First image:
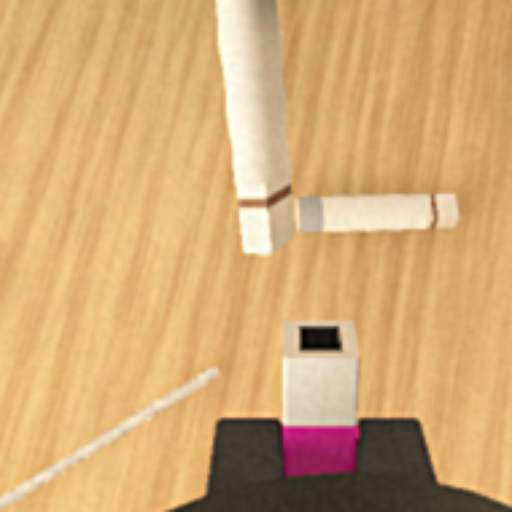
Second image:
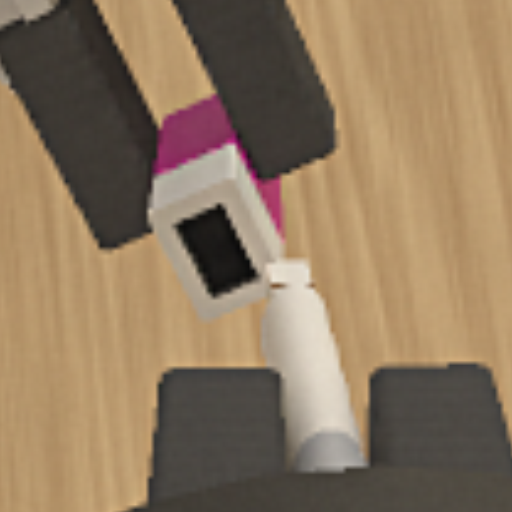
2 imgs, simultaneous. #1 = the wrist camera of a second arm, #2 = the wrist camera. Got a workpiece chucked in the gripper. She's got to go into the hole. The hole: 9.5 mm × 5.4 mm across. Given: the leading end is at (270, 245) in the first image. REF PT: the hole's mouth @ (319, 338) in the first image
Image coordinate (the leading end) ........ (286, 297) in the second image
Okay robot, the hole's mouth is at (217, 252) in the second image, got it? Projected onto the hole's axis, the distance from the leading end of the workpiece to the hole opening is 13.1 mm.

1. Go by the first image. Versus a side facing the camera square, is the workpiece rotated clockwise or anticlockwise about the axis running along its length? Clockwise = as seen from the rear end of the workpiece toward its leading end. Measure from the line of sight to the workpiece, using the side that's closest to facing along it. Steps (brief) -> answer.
Across its leading end, its midline runs from (257, 244) to (282, 245)
Square to the camera, that would run from (256, 246) to (284, 244)
So it's rolled about 26° clockwise
Answer: clockwise
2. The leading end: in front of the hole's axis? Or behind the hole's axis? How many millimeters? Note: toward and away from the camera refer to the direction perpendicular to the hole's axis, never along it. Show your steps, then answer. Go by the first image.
The first image: leading end at (270, 245), hole at (319, 338)
The second image: leading end at (286, 297), hole at (217, 252)
Let g be the gap along the axis, d the offset away from the first image's camera, and s the offset to the right in the first image
s ≈ -7.4 mm
In the first image it looks 13.0 mm out along the axis: 0.93 g + 0.37 d + 0.01 s = 13.0
In the second image it looks 4.3 mm out along the axis: 0.41 g + 0.81 d + 0.42 s = 4.3
Solving: g = 13.0 mm, d = 2.5 mm
Answer: behind, 2.5 mm
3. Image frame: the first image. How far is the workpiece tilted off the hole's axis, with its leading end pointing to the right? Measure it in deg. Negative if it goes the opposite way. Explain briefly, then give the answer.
Leading end at (270, 245)
20 mm back along its center line: (255, 94)
If it were straight, that would be at (268, 93)
The difference has a component of 12.9 px to the left
At about 7.64 px/mm, that's 12.9 / 7.64 = 1.7 mm
Its rear end leans asin(1.7 / 20) = 5° that way, so its leading end points to the right
Answer: 5
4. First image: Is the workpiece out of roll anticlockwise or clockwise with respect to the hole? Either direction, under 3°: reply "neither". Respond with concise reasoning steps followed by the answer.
Across its leading end, its midline runs from (257, 244) to (282, 245)
Matched to the hole, that would run from (256, 246) to (284, 244)
So it's rolled about 24° clockwise
Answer: clockwise
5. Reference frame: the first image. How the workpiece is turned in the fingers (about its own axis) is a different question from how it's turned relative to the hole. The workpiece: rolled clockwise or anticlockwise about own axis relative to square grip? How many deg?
0°
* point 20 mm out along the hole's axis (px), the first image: (323, 200)
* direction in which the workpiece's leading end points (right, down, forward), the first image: [0.08, 0.85, 0.51]
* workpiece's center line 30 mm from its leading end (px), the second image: (316, 429)
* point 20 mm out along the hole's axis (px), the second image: (213, 333)
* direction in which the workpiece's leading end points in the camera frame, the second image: [-0.06, -0.47, 0.88]
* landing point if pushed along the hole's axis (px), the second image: (284, 246)
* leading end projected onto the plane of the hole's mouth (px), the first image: (270, 332)
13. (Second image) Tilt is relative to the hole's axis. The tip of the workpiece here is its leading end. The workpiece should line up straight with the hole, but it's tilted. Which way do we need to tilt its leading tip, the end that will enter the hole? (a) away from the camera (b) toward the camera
b
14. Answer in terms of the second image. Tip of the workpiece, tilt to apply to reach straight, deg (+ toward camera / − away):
3°
